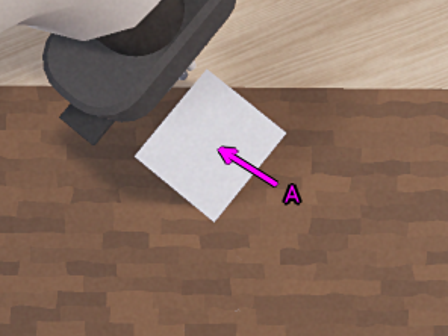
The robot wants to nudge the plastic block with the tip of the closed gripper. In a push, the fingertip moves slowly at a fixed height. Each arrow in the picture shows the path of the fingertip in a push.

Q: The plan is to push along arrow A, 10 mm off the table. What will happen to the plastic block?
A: It slides along with almost no turn.
